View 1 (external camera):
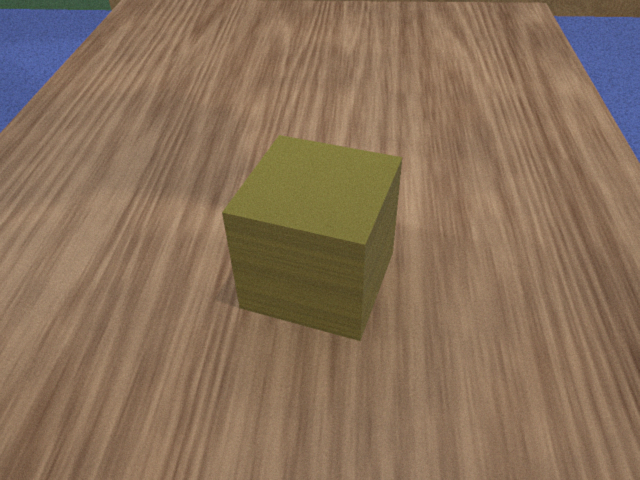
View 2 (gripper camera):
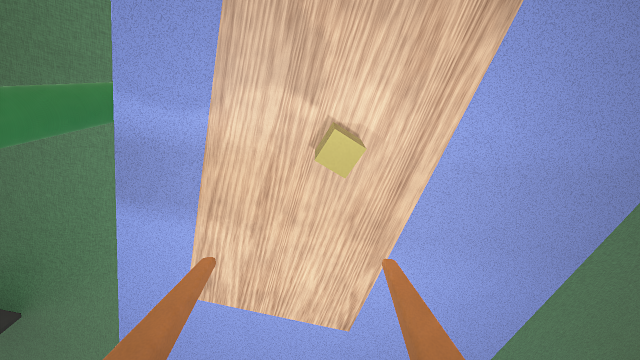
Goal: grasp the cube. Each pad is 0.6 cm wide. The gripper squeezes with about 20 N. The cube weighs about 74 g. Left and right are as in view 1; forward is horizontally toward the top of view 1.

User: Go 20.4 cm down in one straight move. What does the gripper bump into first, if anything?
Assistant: The cube
